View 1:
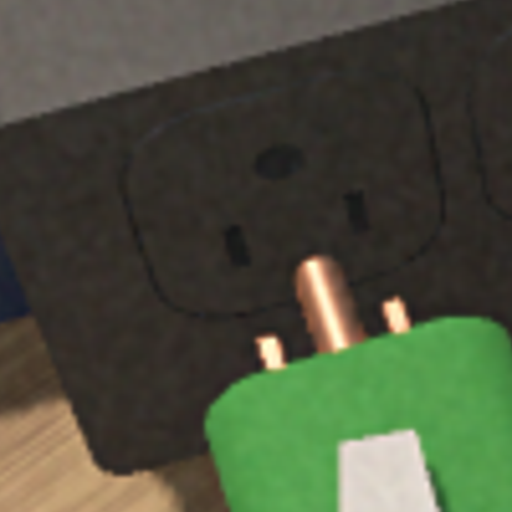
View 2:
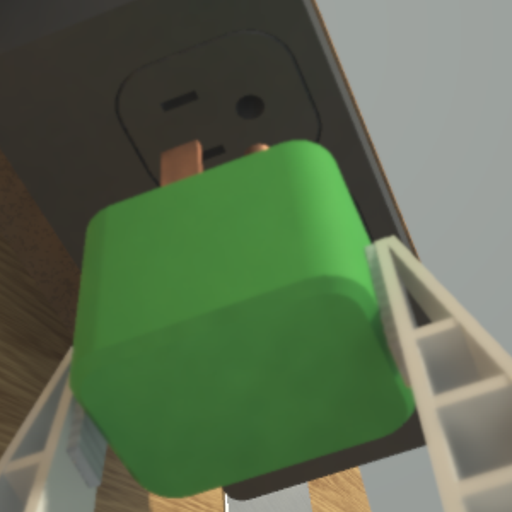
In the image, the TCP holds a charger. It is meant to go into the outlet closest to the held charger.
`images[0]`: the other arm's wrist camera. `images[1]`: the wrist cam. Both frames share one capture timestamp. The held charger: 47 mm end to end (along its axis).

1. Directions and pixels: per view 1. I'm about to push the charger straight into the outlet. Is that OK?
Yes. It's lined up and straight, so slide it straight in.
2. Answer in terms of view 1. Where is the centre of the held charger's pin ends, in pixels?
(325, 306)
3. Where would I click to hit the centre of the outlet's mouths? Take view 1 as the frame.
(289, 198)
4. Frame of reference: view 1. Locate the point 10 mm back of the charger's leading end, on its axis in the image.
(352, 384)
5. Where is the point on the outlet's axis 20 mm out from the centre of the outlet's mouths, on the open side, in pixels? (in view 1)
(340, 349)
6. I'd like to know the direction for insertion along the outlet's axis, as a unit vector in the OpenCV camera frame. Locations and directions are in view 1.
[-0.36, -0.78, 0.52]
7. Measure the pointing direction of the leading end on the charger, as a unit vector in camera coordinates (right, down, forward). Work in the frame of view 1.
[-0.37, -0.78, 0.51]
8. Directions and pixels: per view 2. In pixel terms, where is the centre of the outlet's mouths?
(219, 118)
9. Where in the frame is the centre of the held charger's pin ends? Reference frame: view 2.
(224, 166)
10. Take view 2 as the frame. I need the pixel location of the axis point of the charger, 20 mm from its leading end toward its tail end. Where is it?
(232, 248)
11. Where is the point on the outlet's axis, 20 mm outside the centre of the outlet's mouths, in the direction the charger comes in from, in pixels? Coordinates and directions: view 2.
(226, 187)
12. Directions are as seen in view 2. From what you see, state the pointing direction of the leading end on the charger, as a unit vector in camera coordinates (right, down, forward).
[-0.05, -0.47, 0.88]
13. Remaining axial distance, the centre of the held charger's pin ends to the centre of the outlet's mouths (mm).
14.5 mm
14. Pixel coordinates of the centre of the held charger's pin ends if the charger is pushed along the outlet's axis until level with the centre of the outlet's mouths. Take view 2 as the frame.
(220, 118)
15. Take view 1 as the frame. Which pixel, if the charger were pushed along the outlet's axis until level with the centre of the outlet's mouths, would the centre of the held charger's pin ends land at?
(288, 198)
